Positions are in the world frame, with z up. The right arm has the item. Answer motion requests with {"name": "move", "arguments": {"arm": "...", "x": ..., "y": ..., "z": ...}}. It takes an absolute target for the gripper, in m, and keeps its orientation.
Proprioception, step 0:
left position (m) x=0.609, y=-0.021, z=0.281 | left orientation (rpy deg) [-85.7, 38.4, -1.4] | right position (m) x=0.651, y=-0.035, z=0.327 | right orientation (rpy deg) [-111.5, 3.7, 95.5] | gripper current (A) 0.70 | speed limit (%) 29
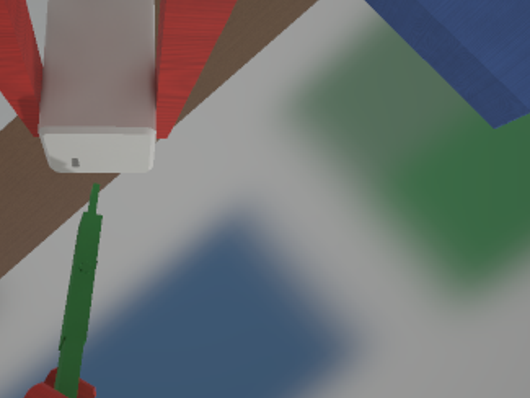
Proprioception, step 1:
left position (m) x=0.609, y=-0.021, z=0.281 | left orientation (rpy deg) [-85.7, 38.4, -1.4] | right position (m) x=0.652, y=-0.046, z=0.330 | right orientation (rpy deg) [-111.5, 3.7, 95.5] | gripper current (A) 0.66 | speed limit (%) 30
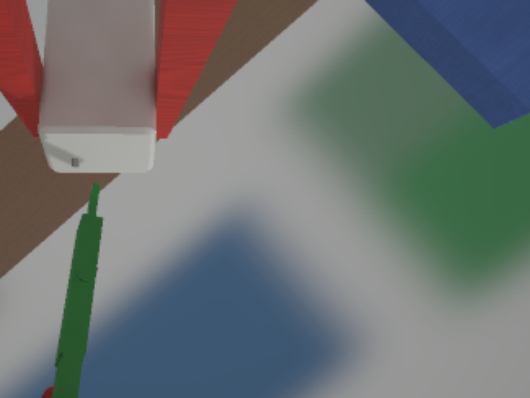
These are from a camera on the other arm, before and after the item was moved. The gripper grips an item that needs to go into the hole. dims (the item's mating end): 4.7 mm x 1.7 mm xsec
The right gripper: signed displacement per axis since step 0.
x=0.001, y=-0.011, z=0.003
